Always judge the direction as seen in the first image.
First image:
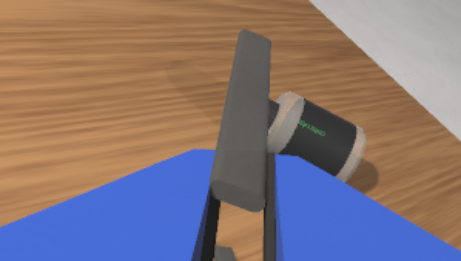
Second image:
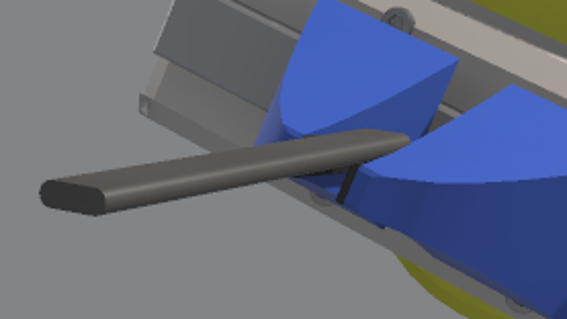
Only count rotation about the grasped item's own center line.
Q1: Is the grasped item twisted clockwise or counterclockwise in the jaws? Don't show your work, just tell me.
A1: clockwise
